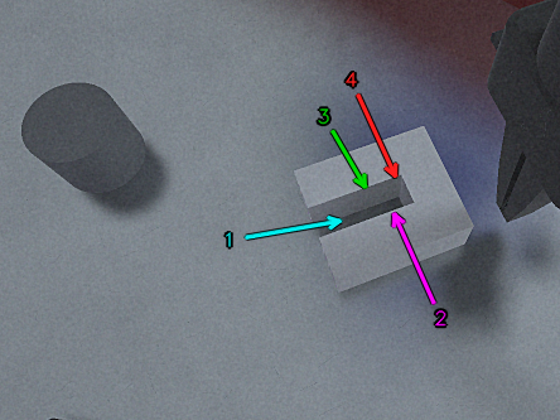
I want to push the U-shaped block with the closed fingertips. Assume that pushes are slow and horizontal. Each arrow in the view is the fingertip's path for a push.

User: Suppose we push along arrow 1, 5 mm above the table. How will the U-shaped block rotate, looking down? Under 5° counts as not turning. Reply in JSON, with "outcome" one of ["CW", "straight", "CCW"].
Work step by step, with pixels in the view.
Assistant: The push goes from (246, 237) to (339, 221).
In the view, it goes mostly right.
The center of mass is at (386, 206). Projected to the push's height, it's at (385, 213).
The push's line passes through the center of mass.
Pushing right, through the center of mass, slides it with almost no turn.
Answer: {"outcome": "straight"}
